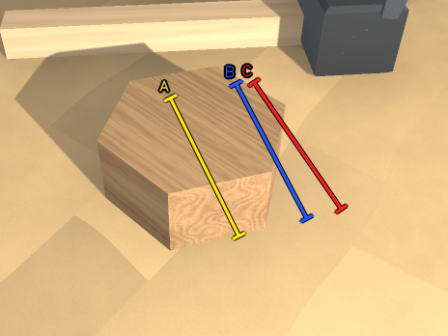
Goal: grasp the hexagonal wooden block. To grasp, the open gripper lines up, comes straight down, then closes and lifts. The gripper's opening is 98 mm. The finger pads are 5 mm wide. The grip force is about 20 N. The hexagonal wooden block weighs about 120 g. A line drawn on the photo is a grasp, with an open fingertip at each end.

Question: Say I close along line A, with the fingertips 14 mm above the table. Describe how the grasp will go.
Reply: It's held firmly, and lifts cleanly.
